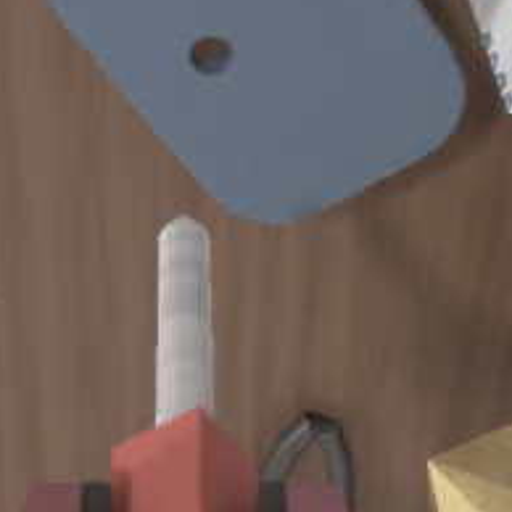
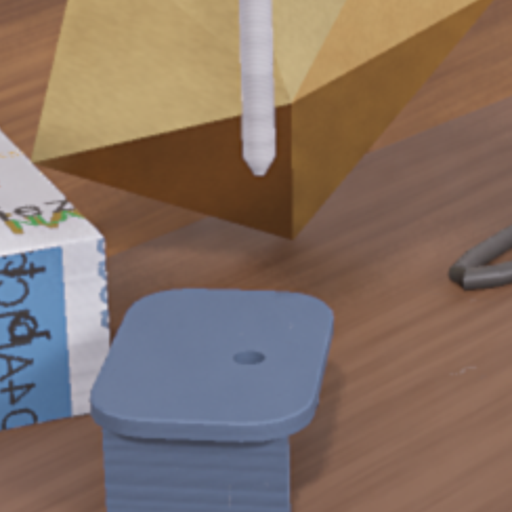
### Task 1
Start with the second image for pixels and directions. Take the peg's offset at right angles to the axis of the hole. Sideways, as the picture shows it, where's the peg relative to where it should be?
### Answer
Too far right
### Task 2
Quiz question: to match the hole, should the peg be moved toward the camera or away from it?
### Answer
Away from it
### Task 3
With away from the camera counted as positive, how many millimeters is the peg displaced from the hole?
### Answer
-2.3 mm
